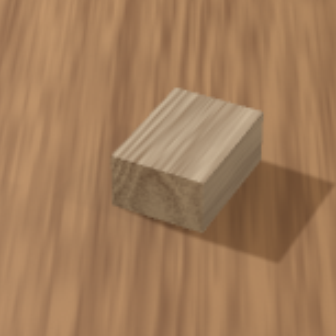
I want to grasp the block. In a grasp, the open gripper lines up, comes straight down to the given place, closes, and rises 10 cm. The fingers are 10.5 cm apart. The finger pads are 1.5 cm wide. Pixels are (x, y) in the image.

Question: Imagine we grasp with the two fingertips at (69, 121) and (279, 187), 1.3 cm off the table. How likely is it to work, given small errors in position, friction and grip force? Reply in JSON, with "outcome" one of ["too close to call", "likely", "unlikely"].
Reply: {"outcome": "likely"}
